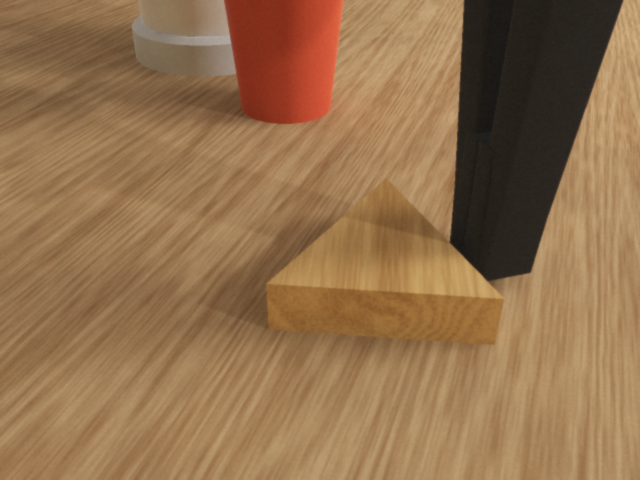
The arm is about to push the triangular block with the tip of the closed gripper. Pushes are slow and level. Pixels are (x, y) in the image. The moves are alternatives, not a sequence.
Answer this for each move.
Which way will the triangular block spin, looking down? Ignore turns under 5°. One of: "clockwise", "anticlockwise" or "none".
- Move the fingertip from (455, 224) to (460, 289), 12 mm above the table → clockwise
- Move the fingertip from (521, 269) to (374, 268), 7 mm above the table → none
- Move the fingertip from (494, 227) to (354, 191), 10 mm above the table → anticlockwise
